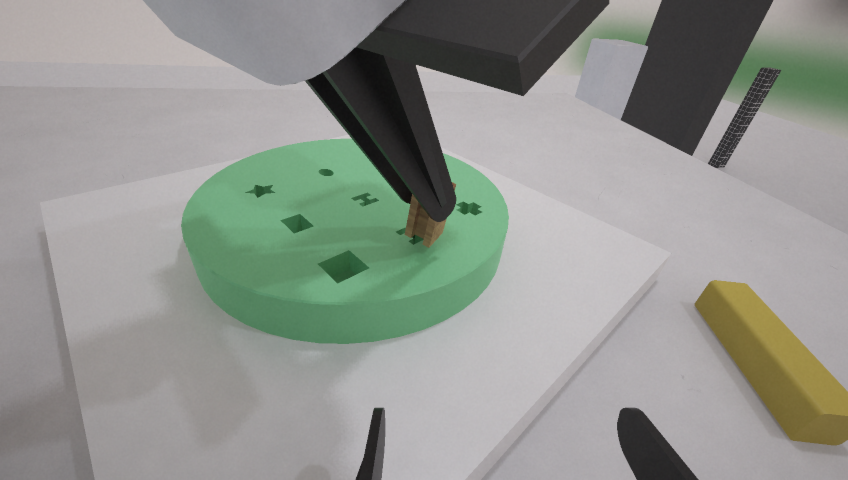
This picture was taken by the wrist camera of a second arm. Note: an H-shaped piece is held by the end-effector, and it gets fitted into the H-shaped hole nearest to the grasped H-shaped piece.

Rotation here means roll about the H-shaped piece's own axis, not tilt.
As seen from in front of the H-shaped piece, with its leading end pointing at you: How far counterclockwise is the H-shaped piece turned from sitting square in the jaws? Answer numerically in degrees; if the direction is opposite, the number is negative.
-18
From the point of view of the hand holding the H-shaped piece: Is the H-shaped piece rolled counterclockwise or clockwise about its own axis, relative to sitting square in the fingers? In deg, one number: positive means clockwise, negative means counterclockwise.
-18
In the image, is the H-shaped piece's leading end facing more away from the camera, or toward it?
Away
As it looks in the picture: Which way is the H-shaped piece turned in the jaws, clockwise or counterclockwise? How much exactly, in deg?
Counterclockwise, 18°
